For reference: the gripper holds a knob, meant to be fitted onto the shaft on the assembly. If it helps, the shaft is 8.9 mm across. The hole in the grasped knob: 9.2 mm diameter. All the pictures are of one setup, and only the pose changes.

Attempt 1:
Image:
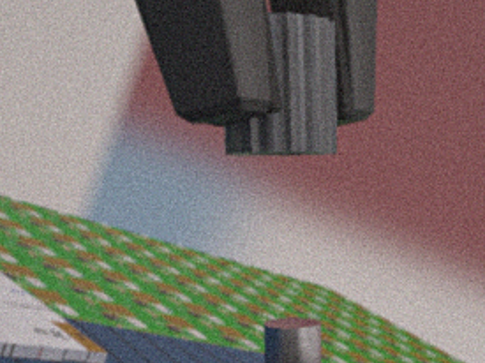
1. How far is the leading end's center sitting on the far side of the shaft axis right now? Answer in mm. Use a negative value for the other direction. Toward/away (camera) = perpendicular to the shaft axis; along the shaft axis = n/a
-4
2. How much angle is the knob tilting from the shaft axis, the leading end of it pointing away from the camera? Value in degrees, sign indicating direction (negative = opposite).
-2
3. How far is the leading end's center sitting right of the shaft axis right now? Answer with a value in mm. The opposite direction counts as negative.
-1
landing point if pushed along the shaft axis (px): x=284, y=327

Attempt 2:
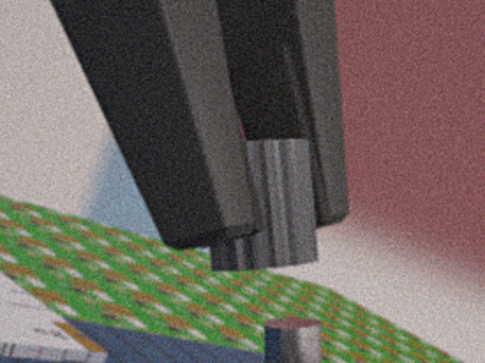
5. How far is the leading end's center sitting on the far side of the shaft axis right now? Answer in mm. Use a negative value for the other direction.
-3
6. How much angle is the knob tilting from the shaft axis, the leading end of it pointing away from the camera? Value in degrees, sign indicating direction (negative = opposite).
-3
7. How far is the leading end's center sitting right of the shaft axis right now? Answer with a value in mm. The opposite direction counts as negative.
-4
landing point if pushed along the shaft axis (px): x=266, y=326

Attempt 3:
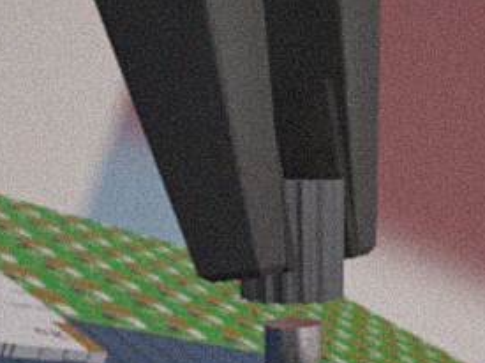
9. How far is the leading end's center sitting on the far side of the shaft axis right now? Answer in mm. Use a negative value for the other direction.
0
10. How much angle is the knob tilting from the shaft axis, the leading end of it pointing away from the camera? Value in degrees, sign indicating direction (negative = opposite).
0
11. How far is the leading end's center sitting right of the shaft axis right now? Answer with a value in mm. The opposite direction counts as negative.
0
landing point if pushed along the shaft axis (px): x=292, y=322

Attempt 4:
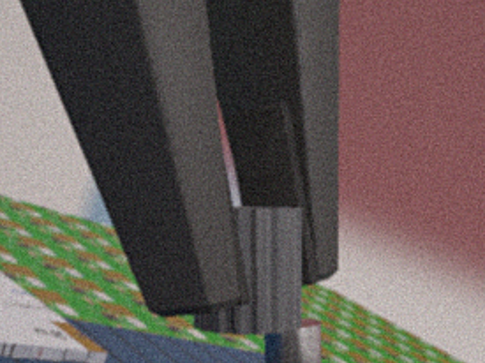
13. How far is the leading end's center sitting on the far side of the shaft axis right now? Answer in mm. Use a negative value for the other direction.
-4
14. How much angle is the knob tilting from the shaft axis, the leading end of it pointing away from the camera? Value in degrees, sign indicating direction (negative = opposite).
-2
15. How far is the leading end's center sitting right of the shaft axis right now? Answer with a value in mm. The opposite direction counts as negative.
-7
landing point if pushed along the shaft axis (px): x=247, y=328

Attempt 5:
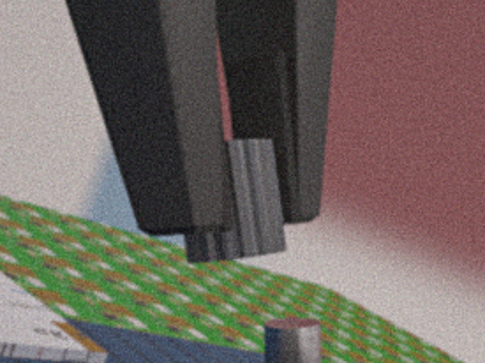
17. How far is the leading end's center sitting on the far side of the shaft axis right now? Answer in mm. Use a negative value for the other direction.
8
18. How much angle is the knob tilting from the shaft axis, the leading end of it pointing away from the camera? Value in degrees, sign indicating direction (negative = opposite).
-4
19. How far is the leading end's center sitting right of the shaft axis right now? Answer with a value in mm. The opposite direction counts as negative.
-8
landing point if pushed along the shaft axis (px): x=239, y=314

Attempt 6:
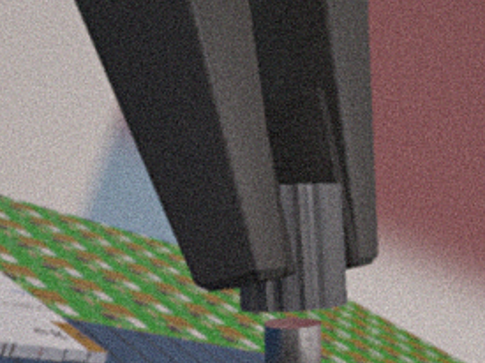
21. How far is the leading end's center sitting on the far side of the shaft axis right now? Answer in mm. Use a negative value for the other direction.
-4
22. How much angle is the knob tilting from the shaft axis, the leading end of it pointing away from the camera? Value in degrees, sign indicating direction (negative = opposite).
-5
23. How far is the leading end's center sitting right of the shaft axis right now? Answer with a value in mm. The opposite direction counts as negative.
0
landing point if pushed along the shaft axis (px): x=294, y=328

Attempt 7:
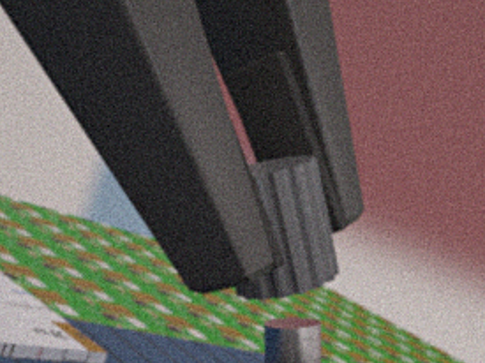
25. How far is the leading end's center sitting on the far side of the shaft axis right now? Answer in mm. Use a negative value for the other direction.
-1
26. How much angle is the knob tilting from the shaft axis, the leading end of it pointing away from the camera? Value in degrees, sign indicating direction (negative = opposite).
7
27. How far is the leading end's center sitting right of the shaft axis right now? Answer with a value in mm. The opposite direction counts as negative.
-1
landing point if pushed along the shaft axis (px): x=288, y=324

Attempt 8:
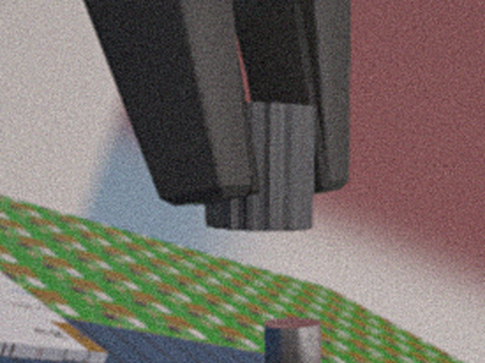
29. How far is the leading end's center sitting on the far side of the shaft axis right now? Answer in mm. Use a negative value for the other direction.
0
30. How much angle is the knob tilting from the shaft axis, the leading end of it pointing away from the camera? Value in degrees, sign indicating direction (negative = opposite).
1
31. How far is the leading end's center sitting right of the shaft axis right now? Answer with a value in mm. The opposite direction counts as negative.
-5
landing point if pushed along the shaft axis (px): x=261, y=323
